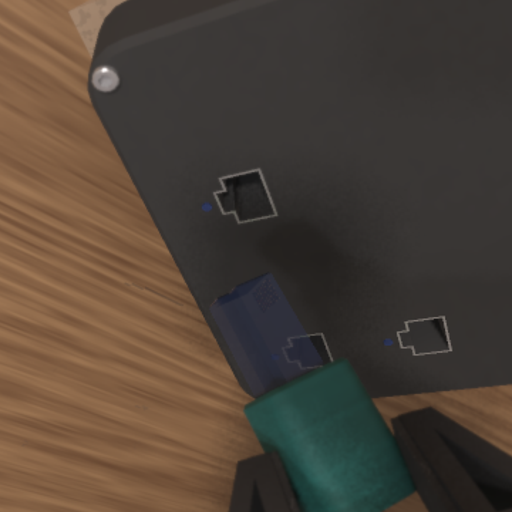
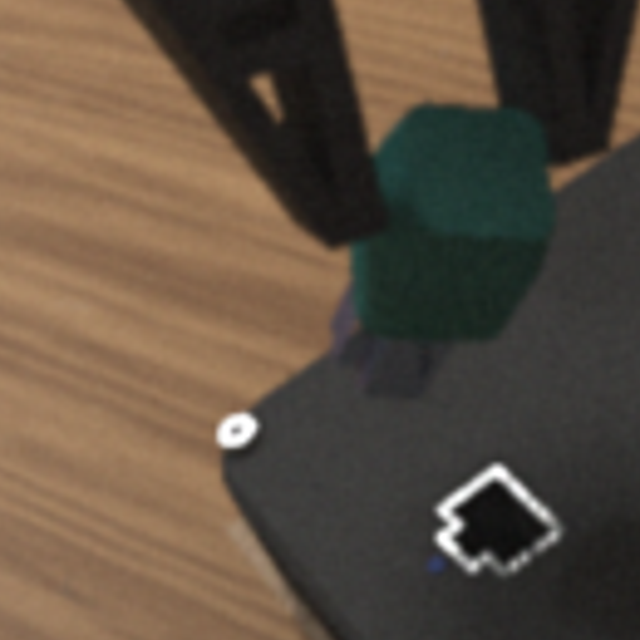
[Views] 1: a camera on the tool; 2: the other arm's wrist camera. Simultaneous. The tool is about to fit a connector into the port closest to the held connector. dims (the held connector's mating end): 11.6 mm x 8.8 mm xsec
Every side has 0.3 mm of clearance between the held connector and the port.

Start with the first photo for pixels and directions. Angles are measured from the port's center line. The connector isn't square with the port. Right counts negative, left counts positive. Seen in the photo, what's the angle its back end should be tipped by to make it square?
24.5°
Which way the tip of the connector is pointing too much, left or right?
It points too much to the left.
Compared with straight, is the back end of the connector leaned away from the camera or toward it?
Away from the camera
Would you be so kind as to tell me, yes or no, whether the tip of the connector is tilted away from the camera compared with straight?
No
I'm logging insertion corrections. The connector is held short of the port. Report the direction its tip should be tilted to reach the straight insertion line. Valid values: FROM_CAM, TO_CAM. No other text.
FROM_CAM
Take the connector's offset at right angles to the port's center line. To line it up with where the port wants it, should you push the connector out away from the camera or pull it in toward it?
Push out
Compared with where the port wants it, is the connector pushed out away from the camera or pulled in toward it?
Pulled in
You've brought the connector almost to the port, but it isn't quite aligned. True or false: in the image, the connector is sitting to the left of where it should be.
True
